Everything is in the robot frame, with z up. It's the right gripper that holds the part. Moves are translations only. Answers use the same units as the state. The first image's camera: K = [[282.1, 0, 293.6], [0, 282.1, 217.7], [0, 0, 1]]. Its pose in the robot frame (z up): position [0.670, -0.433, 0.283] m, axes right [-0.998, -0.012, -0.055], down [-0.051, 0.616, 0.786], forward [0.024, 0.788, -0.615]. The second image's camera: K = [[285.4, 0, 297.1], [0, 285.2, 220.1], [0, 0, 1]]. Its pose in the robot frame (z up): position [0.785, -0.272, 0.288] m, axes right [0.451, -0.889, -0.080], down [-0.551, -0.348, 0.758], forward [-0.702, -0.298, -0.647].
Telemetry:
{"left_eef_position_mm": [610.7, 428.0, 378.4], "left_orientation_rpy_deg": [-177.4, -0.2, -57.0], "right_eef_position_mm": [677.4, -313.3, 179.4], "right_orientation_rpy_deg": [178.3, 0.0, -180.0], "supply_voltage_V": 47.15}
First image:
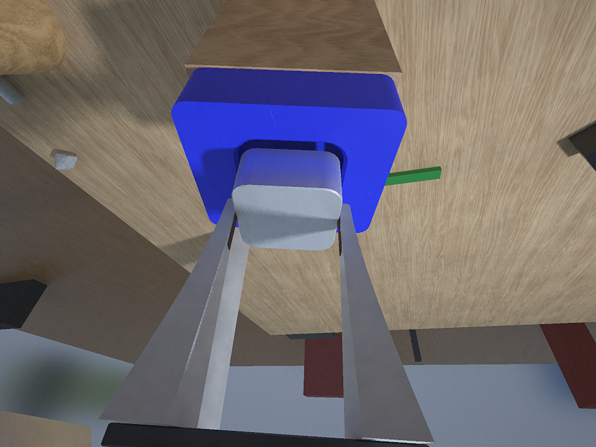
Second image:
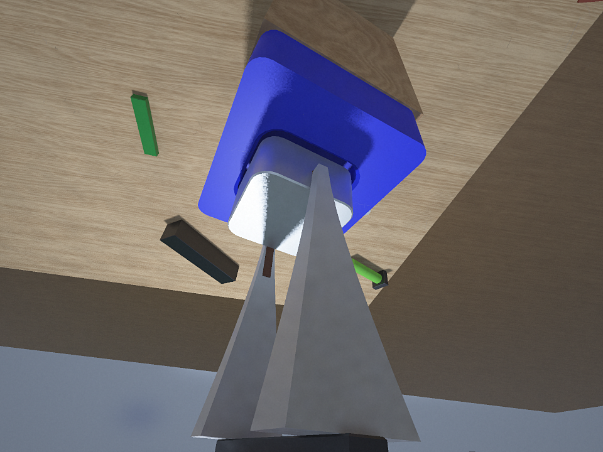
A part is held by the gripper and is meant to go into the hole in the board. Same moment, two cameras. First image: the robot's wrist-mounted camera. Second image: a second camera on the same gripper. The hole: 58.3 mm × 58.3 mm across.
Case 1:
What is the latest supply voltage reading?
47.15 V

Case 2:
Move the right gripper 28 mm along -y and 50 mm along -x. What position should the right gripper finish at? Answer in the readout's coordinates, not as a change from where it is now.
[627.4, -341.3, 179.4]
